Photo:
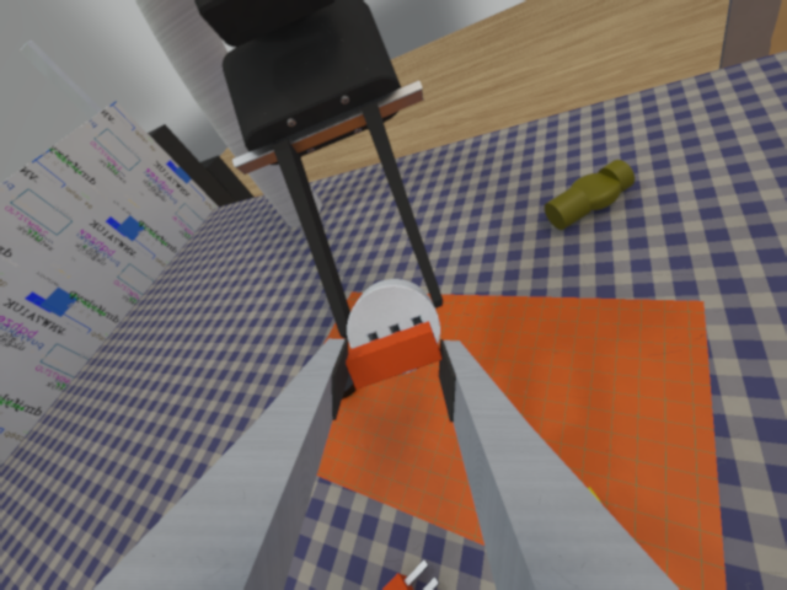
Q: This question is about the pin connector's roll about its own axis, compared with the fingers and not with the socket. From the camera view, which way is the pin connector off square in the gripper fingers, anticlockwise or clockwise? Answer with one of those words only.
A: anticlockwise
